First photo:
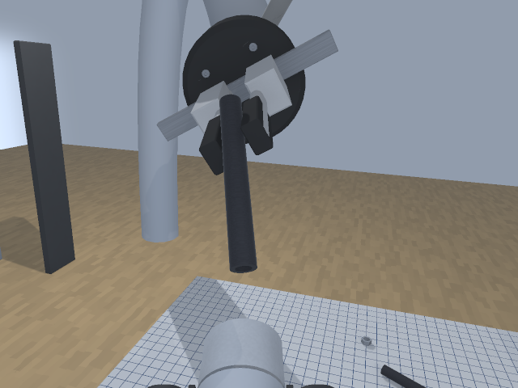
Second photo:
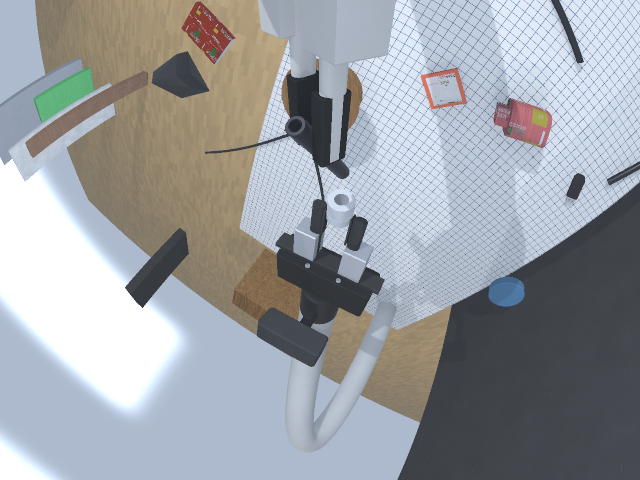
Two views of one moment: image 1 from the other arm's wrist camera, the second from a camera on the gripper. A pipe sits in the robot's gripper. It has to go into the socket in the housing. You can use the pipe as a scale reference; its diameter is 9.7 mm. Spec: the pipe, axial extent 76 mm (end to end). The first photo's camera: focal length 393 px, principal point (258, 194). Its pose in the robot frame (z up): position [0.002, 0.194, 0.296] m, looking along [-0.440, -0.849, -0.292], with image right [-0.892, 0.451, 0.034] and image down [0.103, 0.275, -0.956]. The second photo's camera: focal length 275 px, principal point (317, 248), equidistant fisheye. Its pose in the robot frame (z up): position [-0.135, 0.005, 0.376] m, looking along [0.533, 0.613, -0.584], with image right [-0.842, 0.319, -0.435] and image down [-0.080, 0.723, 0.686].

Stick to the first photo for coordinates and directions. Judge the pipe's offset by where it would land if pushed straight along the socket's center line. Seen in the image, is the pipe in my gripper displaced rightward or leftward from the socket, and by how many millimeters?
Leftward, 1 mm
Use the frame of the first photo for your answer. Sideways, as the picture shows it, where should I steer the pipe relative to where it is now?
Further right
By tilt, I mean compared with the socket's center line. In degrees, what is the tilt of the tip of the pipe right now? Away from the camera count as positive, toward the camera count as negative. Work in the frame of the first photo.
+33°
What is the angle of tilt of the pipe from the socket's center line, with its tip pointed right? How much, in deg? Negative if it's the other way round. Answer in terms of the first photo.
7
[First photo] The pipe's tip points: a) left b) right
b
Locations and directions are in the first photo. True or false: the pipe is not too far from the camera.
True
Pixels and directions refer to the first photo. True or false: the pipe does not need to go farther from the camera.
False
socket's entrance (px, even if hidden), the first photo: (243, 345)
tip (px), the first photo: (243, 268)
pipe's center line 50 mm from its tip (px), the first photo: (234, 150)
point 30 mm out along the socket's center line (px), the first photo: (246, 275)
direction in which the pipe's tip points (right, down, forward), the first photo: [0.10, 0.88, -0.47]
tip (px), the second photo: (342, 172)
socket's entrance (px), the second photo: (341, 199)
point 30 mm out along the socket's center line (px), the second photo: (344, 172)
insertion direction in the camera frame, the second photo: [0.00, 0.47, 0.88]
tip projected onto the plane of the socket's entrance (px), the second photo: (339, 200)
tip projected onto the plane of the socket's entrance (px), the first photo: (240, 341)
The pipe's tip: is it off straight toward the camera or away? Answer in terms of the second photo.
Away, by 30°.
